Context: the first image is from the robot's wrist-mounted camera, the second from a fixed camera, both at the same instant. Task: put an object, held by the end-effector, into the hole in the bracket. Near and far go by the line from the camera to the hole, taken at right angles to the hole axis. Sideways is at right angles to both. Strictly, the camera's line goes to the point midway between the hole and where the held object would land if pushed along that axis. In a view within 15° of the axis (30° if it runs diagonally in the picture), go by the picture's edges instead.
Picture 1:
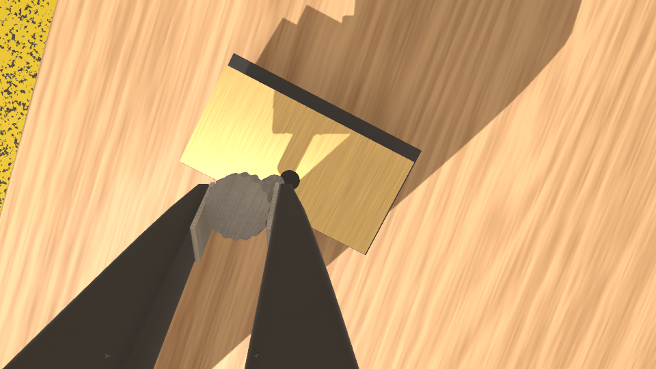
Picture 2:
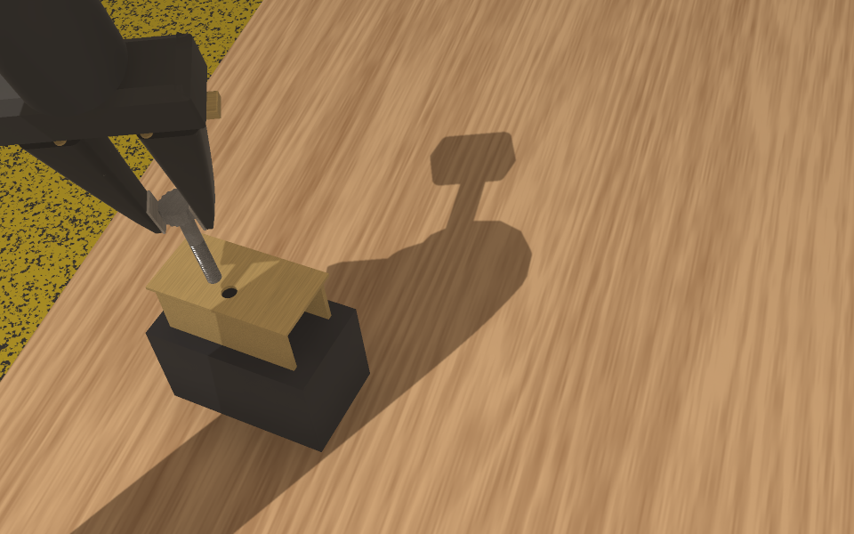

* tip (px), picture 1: [275, 183]
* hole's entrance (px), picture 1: [289, 180]
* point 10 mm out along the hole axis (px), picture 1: [287, 183]
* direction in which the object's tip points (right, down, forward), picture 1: [0.08, -0.12, 0.99]
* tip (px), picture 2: [214, 278]
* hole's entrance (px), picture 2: [229, 291]
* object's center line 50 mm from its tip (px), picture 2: [181, 211]
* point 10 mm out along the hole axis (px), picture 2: [224, 279]
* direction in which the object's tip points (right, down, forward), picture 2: [0.17, 0.65, 0.74]
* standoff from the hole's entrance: 11 mm
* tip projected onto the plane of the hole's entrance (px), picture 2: [219, 292]
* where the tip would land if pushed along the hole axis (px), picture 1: [278, 180]
